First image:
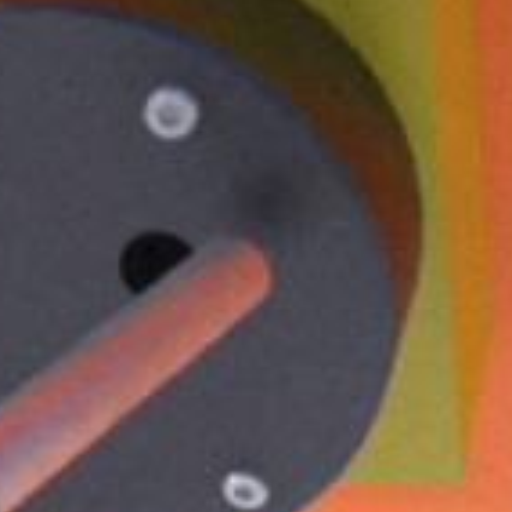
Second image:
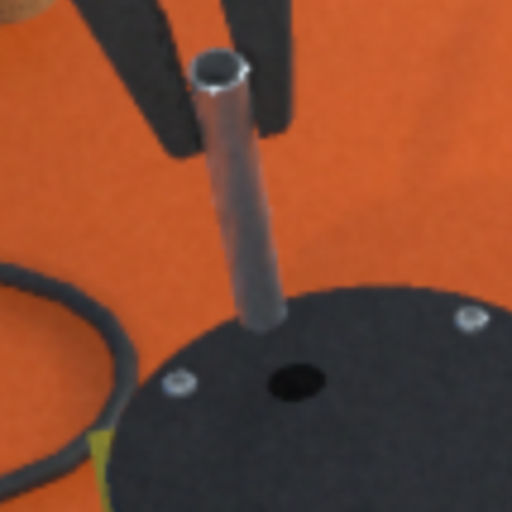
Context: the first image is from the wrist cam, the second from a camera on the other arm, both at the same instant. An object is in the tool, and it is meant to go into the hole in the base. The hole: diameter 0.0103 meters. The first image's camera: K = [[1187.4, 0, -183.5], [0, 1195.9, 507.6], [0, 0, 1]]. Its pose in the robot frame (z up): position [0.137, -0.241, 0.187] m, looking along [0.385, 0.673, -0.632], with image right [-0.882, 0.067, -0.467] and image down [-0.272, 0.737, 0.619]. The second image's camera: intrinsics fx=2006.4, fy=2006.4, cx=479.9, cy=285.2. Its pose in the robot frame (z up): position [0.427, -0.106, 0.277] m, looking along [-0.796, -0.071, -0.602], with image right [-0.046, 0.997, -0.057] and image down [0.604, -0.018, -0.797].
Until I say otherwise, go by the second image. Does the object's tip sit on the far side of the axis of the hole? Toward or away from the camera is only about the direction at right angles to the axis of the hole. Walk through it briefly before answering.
The second image: tip at (261, 311), hole at (296, 382)
The first image: tip at (235, 271), hole at (159, 269)
Let g be the gap along the axis, d the offset away from the second image's camera, and s the offset to the right in the second image
s ≈ -4.1 mm
In the second image it looks 13.0 mm out along the axis: 0.78 g + 0.63 d = 13.0
In the first image it looks -3.5 mm out along the axis: 0.54 g - 0.44 d + 0.72 s = -3.5
Solving: g = 7.9 mm, d = 10.9 mm
So: Yes
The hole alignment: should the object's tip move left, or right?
Right
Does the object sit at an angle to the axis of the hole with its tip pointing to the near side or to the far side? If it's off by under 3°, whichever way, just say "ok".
Far side
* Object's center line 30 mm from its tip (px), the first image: (64, 408)
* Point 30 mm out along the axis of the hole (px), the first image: (79, 409)
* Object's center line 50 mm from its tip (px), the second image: (228, 133)
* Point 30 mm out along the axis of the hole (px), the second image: (275, 241)
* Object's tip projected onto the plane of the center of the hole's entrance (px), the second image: (267, 346)
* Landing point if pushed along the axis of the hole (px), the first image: (251, 237)
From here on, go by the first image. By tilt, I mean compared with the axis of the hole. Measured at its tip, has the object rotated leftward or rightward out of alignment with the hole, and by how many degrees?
Rightward, 17°
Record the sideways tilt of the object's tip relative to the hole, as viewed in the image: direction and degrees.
Right, 17°
